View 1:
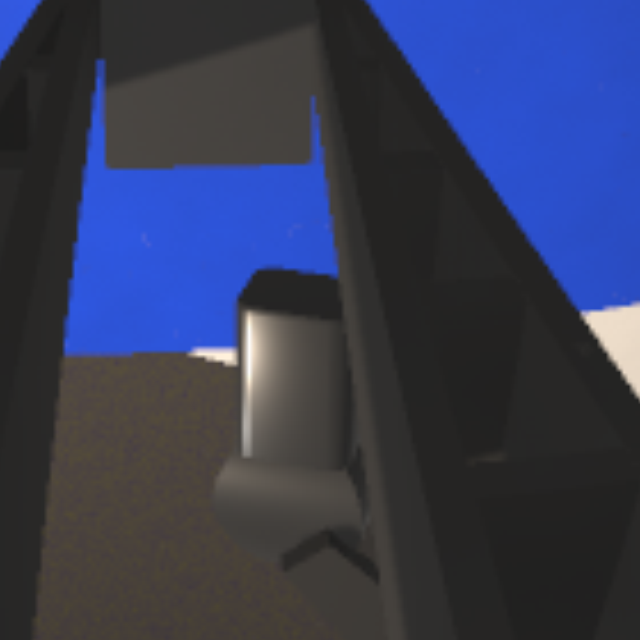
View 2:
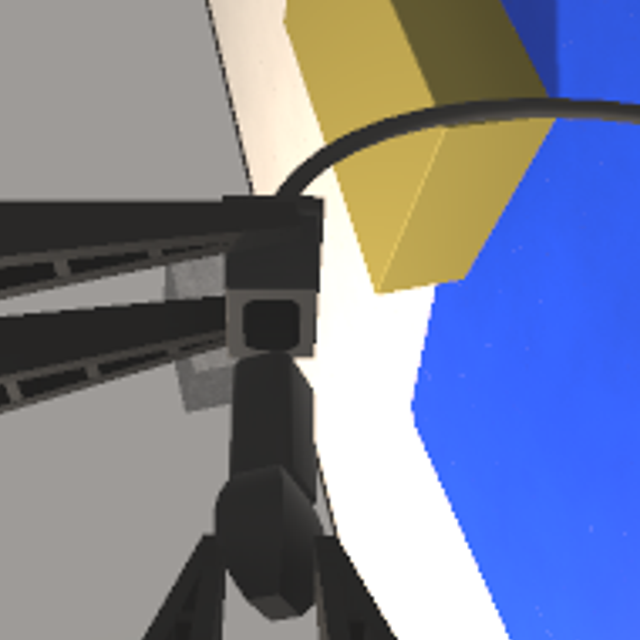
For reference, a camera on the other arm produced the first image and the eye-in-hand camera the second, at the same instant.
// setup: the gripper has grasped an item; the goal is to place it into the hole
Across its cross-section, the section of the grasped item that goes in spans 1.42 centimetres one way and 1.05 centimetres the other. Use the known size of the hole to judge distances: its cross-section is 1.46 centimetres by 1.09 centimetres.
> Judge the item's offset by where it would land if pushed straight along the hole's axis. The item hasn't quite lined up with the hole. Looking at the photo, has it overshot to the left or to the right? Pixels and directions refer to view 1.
It has overshot to the right.
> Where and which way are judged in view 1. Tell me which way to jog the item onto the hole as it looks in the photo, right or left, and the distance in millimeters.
Left, 10.7 millimeters
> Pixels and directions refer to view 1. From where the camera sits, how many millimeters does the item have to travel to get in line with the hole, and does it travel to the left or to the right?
10.7 mm, to the left
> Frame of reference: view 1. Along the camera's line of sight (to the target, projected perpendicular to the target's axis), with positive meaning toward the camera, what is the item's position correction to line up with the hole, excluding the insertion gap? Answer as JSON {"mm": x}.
{"mm": 1.3}
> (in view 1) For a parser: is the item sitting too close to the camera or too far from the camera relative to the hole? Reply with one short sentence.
It is too far from the camera.
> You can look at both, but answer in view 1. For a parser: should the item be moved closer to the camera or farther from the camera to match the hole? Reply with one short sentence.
It should be moved closer to the camera.
